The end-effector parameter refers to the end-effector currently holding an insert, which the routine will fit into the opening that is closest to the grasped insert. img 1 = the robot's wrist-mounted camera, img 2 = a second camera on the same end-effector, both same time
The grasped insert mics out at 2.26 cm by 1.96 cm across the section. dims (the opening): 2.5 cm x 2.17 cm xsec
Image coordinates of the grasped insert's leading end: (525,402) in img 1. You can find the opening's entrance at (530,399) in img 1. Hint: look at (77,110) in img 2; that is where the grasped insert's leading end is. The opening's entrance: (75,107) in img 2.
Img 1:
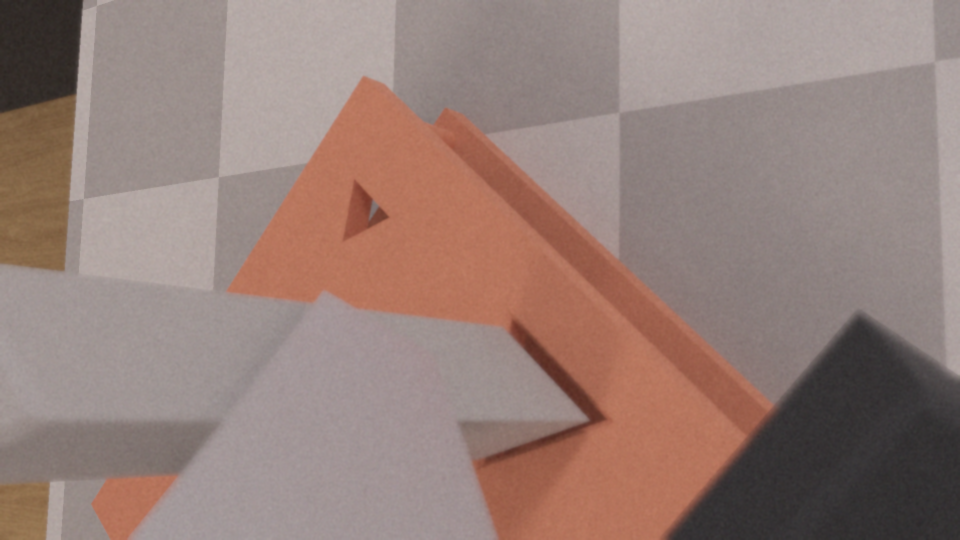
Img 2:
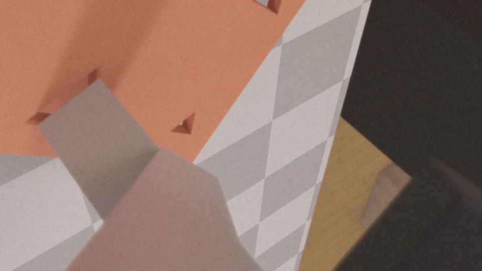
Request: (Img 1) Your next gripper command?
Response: It's lined up and straight, so push it straight in.
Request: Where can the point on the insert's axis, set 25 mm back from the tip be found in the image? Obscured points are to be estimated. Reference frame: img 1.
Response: (431,399)
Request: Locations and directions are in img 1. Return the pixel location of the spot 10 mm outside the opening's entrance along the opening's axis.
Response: (495,398)
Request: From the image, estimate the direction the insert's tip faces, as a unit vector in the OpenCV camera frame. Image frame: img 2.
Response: [-0.61, -0.62, 0.49]
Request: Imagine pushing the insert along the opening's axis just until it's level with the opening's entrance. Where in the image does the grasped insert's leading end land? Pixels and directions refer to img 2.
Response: (74,107)
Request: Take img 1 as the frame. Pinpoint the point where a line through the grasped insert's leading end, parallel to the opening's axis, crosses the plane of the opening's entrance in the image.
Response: (531,402)
